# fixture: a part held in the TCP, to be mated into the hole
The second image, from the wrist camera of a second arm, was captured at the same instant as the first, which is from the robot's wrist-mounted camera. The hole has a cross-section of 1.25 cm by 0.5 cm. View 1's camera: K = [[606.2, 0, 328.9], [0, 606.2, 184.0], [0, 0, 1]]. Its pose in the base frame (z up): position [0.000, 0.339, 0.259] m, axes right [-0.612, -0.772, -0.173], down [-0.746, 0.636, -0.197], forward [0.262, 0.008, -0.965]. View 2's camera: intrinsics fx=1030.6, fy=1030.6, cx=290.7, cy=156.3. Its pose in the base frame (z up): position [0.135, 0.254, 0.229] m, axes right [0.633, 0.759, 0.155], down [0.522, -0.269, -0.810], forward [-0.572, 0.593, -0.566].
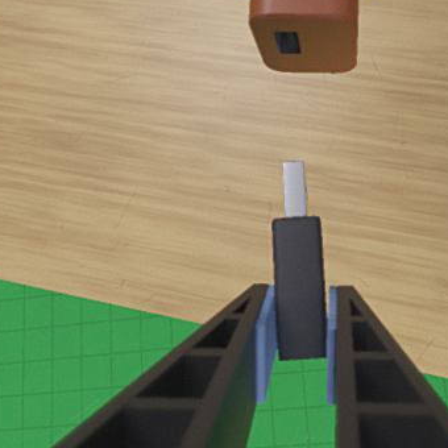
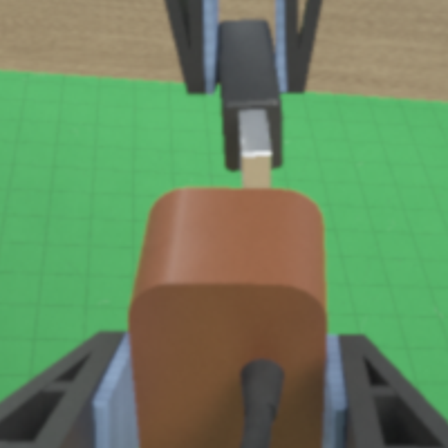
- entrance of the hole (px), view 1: (288, 43)
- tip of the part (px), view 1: (294, 168)
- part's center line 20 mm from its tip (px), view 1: (299, 260)
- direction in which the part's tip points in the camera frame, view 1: [-0.06, -0.97, 0.24]
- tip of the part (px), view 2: (257, 184)
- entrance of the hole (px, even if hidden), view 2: (266, 270)
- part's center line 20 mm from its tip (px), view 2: (250, 111)
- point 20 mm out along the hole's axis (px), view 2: (270, 185)
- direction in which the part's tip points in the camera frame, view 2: [0.09, 0.60, -0.79]
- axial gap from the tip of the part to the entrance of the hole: 26.7 mm
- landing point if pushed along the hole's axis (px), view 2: (250, 296)
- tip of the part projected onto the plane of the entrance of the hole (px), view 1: (299, 51)
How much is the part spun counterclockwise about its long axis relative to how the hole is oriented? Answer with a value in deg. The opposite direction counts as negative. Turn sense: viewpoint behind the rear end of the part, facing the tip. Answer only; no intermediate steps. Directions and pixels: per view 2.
-1
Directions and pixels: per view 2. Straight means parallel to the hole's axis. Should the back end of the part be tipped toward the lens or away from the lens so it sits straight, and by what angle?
Away from the lens, 4°
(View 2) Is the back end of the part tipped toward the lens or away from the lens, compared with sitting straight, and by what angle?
Toward the lens, 4°
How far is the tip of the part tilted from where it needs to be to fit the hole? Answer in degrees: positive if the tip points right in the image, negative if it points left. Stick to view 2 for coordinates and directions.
+6°
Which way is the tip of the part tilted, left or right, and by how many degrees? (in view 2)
Right, 6 degrees
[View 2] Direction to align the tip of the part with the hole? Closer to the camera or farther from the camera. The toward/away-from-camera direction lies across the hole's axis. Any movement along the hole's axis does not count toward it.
closer
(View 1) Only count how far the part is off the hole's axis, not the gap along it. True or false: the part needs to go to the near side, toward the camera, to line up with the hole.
True
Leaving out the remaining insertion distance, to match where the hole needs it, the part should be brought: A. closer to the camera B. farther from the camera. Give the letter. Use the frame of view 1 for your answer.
A
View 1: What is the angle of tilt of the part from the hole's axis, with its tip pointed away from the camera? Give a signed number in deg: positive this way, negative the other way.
+5
